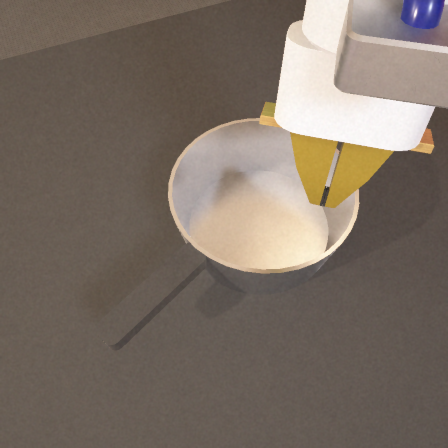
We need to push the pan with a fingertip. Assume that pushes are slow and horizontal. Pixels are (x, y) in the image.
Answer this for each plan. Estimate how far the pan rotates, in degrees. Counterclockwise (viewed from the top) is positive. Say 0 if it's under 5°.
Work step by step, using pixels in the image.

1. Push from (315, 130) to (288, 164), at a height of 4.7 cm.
Center of mass: (256, 216)
Looking along the push, its line passes 0.1 cm left of the center of mass.
That leaves almost no lever to turn it.
Answer: 0
